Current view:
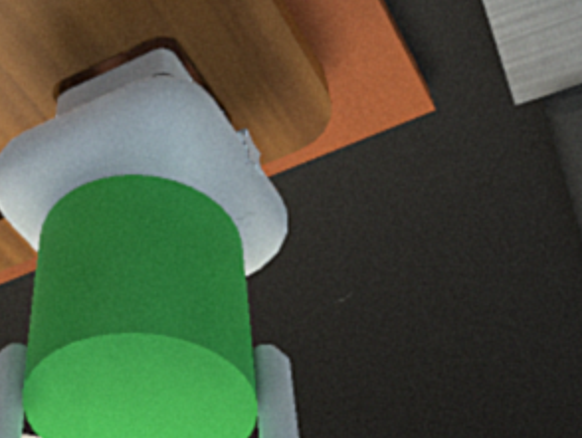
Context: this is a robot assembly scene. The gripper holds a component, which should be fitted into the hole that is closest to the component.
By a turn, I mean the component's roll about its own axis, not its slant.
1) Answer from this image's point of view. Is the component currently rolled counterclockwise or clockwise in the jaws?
Counterclockwise
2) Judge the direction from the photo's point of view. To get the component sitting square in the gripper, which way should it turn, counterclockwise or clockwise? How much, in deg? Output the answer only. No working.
Clockwise, 31°
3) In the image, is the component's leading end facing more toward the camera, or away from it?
Away
